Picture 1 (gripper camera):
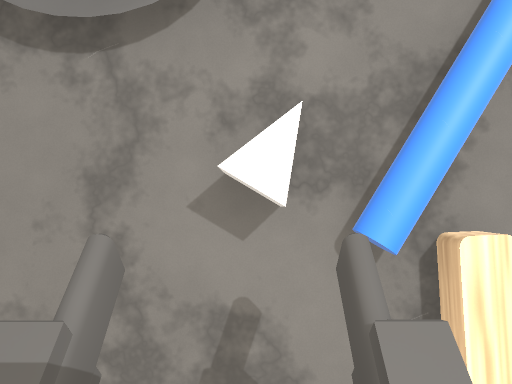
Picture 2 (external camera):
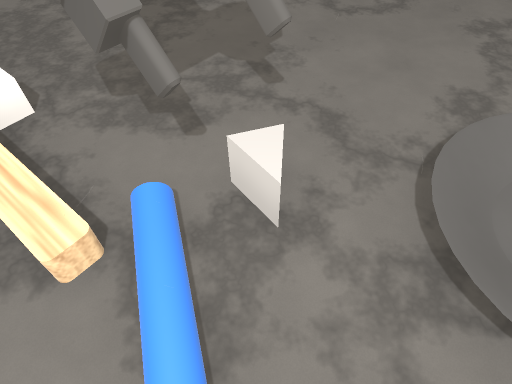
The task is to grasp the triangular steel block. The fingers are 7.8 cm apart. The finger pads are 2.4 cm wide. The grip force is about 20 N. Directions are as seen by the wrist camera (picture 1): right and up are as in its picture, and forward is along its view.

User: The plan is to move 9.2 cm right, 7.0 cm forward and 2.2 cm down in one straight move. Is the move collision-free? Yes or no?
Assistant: No

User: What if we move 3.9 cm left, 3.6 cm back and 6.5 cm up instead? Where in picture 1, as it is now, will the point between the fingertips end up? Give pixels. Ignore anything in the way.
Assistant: [71, 26]

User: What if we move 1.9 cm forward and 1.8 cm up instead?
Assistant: [232, 199]

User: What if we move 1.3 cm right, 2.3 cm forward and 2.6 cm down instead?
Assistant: [263, 303]

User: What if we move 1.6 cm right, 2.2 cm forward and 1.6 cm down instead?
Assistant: [270, 280]

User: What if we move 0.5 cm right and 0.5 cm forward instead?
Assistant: [244, 249]

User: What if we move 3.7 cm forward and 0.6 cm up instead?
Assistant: [235, 225]

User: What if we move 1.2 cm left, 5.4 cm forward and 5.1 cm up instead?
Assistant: [213, 132]
